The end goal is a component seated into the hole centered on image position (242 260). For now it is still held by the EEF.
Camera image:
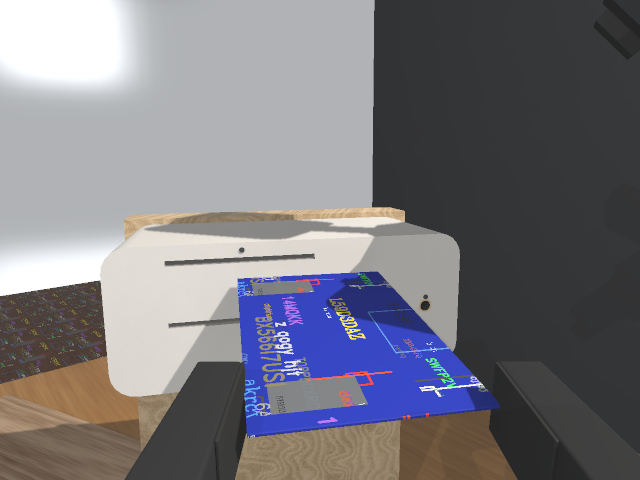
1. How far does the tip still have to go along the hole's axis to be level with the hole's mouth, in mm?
Unclear from nearly end-on: about 0 to 13 mm. A look from the side would settle it.

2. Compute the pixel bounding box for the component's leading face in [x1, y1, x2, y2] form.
[241, 271, 374, 280]

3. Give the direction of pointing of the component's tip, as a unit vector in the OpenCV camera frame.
[-0.19, -0.27, 0.94]

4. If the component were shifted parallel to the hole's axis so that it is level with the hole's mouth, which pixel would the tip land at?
(307, 273)

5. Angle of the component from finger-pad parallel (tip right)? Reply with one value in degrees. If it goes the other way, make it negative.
-11

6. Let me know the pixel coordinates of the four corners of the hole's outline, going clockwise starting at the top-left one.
(165, 261), (313, 253), (314, 258), (165, 266)

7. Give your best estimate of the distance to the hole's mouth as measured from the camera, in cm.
17.4 cm

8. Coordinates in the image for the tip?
(309, 275)

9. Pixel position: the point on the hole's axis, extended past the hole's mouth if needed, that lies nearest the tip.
(242, 261)

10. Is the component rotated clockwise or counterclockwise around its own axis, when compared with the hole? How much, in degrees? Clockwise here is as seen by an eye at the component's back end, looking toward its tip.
0 degrees

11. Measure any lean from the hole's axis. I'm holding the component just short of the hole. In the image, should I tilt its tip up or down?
Down

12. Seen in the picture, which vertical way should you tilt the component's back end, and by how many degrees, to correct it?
Up, 7°

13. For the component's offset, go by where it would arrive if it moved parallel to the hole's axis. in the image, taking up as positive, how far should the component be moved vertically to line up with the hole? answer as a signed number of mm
+6.6 mm

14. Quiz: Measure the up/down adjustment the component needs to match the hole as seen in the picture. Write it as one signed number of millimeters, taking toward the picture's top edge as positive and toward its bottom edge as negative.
+6.6 mm
